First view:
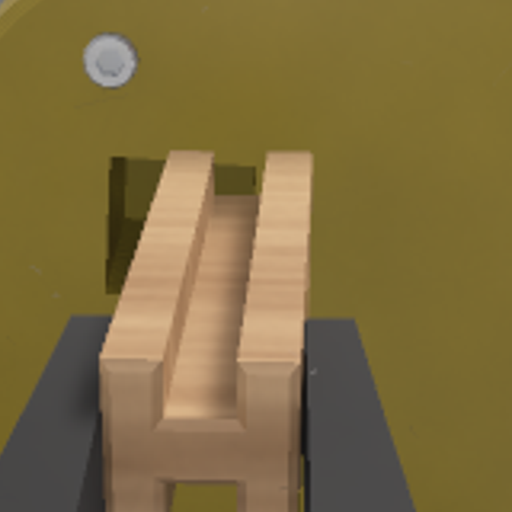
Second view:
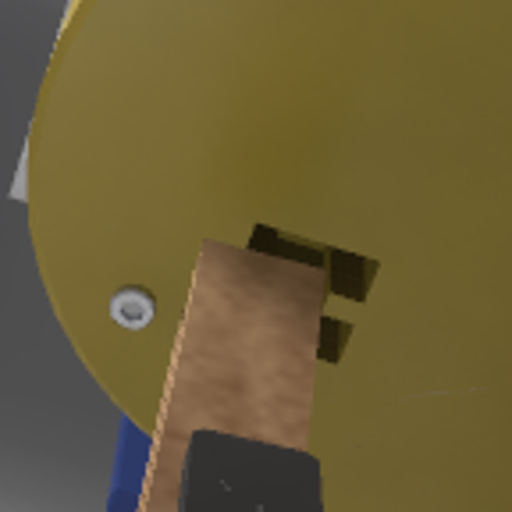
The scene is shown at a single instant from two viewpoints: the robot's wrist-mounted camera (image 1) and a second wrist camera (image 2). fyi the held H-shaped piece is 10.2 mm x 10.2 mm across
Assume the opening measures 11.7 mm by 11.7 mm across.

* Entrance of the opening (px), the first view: (179, 231)
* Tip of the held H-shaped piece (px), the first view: (241, 218)
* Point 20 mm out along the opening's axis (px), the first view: (164, 325)
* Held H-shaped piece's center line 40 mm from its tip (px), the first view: (201, 448)
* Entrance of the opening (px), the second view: (297, 294)
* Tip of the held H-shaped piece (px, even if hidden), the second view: (250, 300)
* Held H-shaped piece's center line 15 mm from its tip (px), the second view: (232, 409)
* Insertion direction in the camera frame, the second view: [0.09, -0.46, 0.88]
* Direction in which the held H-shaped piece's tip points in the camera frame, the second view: [0.12, -0.48, 0.87]
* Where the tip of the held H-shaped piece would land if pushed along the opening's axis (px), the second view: (258, 232)
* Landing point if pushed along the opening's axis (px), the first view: (244, 172)

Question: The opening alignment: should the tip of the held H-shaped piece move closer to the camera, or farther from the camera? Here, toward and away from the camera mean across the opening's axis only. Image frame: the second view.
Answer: Farther

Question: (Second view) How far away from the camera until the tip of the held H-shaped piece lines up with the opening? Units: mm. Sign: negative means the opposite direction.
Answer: 6.0

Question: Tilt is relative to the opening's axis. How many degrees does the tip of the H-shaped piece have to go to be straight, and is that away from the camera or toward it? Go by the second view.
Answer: 1.6°, away from the camera

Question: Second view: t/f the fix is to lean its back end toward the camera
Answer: true

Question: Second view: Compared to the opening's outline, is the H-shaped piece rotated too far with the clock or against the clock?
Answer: against

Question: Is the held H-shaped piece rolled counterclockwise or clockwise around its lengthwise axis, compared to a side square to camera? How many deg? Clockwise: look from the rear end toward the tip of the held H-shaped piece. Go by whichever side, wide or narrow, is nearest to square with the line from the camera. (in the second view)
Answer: Clockwise, 6.1 degrees

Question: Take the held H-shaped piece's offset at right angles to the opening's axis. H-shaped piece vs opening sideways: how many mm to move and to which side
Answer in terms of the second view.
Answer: 4.0 mm, right

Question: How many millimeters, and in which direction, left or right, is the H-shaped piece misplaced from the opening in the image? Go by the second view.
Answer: 4.0 mm, left

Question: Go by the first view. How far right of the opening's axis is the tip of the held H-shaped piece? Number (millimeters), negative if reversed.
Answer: 4.6

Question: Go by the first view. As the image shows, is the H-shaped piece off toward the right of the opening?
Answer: Yes
